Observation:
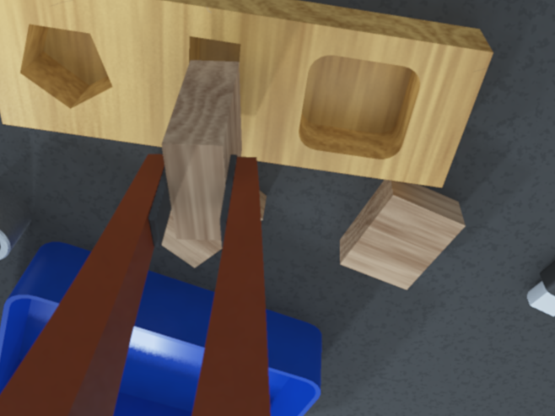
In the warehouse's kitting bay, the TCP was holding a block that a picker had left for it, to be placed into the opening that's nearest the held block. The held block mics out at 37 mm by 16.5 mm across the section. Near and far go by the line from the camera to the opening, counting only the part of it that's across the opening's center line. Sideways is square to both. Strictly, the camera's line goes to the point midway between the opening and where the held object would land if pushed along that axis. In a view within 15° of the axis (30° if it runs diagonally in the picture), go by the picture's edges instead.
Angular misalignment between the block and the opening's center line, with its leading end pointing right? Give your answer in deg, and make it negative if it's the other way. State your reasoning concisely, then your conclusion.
Leading end at (217, 107)
30 mm back along its center line: (206, 157)
If it were straight, that would be at (200, 154)
The difference has a component of 6.8 px right
At about 3.2 px/mm, that's 6.8 / 3.2 = 2.1 mm
Its rear end leans asin(2.1 / 30) = 4° that way, so its leading end points left
Answer: -4
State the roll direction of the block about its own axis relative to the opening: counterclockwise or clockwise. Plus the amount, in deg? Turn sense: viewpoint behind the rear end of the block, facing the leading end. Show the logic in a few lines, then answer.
Across its leading end, its midline runs from (194, 106) to (240, 107)
Matched to the opening, that would run from (194, 104) to (240, 109)
So it's rolled about 6° counterclockwise
Answer: 6° counterclockwise
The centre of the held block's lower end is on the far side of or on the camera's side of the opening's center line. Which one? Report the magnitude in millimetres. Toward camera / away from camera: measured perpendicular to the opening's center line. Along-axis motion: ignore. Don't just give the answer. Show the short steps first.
Leading end at (217, 107), opening at (212, 88)
Gap along the axis ≈ 6.7 mm
Pushed straight in, it lands at (221, 98)
Its miss has a component of 5.7 px away from the camera
Scale that way ≈ 2.33 px/mm
Offset = 5.7 / 2.33 = 2.4 mm
Answer: 2.4 mm to the far side
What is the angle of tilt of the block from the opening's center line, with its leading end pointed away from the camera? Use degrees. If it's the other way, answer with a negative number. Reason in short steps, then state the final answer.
If it were straight, the block would be seen about 32° from end-on
It's seen about 33° from end-on
Its rear end leans 33 - 32 = 1° away from the camera, so its leading end points towards the camera
Answer: -1
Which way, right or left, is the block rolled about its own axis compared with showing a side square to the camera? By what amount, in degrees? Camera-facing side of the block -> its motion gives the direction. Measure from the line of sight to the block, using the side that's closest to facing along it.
14° left
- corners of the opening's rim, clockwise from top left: (189, 35), (240, 43), (233, 135), (187, 128)
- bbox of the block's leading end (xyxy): [190, 60, 242, 148]
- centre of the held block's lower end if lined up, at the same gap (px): (209, 97)
